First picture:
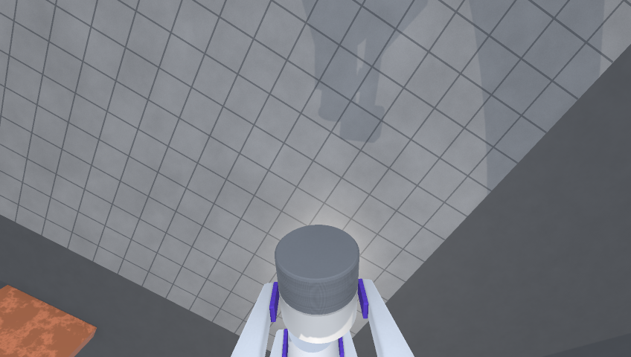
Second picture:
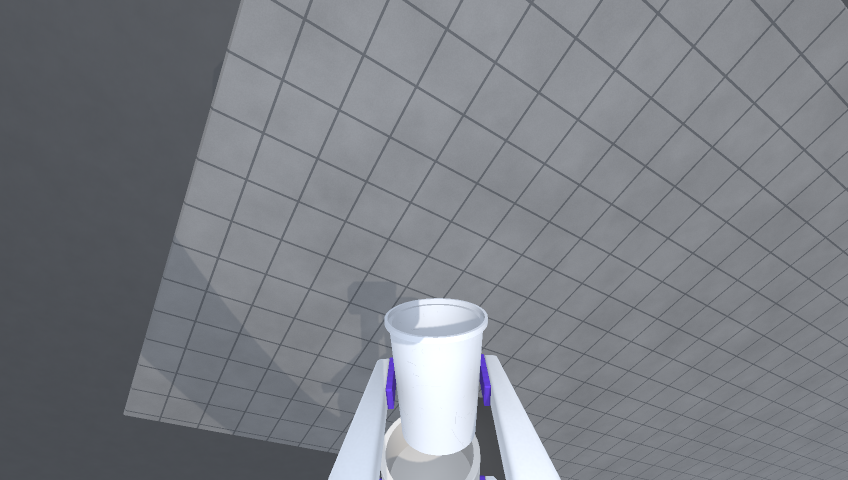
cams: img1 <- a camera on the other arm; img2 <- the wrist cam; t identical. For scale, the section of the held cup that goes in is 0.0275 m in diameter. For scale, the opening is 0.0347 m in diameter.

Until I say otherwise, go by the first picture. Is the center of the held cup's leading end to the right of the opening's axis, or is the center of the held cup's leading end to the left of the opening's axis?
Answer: Left
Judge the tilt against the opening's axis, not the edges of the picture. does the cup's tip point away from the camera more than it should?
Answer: no
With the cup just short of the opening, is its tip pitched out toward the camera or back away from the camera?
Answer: Out toward the camera
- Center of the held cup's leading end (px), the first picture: (312, 324)
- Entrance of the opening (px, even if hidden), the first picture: (319, 307)
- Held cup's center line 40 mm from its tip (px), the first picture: (313, 347)
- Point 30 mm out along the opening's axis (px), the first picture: (320, 343)
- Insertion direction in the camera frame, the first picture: [-0.03, -0.90, -0.43]
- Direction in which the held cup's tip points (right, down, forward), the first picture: [-0.01, -0.74, -0.67]
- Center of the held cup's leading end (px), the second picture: (438, 427)
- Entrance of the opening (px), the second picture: (429, 450)
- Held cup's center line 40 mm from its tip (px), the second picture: (436, 328)
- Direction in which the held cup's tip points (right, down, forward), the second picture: [0.03, 0.98, 0.18]
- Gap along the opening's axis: 13.1 mm
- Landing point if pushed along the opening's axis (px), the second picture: (439, 449)
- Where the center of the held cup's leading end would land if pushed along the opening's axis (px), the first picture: (311, 307)
